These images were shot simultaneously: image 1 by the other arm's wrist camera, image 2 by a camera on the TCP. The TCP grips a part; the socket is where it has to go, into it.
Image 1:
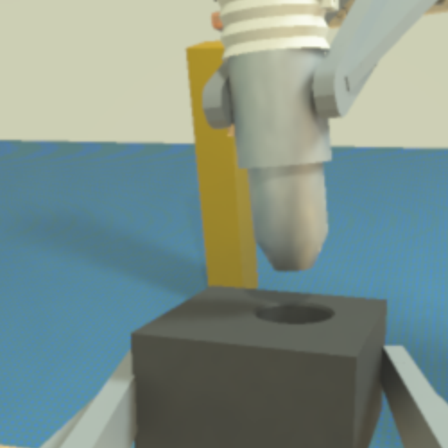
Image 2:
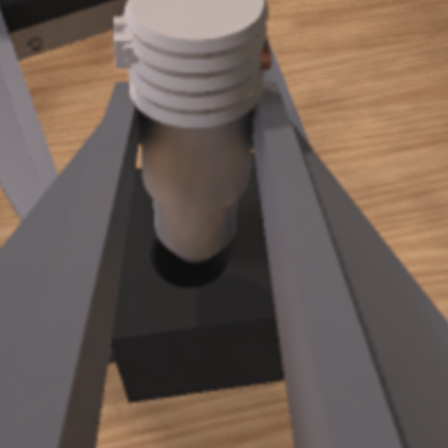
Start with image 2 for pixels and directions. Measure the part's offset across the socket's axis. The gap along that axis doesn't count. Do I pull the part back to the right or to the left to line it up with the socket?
left
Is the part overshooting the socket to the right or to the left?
right
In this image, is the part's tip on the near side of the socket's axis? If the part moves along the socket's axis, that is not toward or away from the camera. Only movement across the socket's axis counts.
yes
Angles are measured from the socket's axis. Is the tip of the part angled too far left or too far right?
Too far left
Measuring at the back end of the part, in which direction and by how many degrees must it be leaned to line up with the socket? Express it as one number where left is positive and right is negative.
+6°
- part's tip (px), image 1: x=293, y=267
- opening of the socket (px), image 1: x=293, y=312
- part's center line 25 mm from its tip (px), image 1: x=283, y=144
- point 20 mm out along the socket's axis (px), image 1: x=295, y=213
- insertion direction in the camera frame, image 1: [-0.01, 0.98, 0.21]
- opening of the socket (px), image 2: x=192, y=250
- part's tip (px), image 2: x=196, y=243
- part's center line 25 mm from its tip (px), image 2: x=196, y=155
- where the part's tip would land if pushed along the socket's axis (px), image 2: x=200, y=268
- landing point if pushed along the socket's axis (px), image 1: x=293, y=306
